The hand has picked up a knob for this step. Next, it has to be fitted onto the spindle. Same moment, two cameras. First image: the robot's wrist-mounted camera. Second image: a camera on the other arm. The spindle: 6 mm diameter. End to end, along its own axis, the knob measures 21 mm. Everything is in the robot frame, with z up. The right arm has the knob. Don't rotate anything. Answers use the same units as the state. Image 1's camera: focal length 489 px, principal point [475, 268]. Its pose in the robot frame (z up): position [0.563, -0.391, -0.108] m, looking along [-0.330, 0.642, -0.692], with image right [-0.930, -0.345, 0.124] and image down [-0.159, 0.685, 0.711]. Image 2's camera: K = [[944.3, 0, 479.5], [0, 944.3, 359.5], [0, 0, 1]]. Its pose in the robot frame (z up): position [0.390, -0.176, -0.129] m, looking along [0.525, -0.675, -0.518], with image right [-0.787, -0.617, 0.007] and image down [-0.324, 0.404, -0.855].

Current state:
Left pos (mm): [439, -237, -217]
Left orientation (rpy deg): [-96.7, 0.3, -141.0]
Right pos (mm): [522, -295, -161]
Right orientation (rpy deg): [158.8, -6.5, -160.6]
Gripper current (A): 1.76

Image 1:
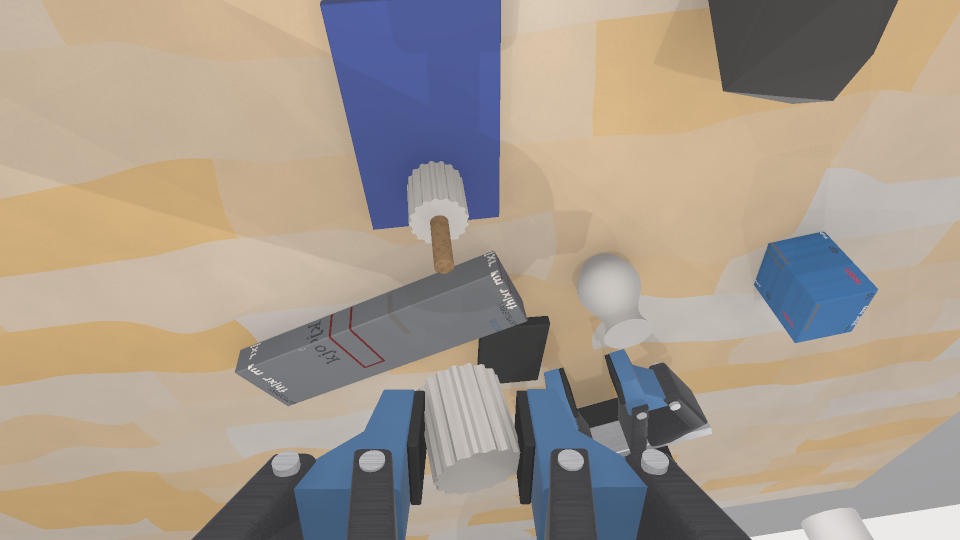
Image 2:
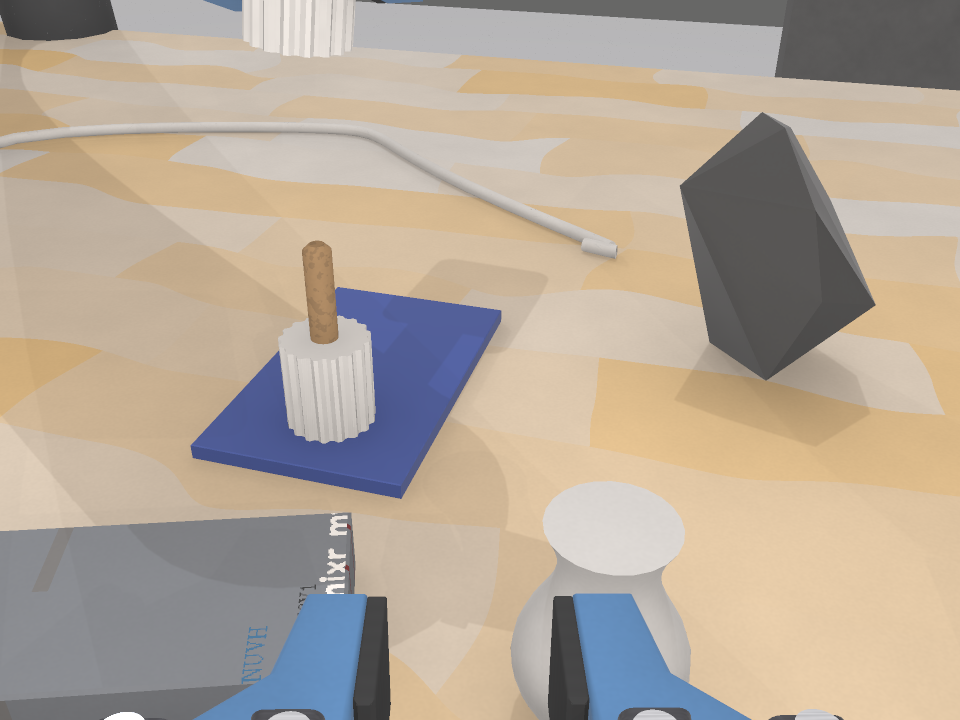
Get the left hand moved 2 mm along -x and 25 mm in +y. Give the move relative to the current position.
[-2, 25, 0]
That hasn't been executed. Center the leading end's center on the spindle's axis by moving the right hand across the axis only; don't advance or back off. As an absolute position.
[522, -295, -161]
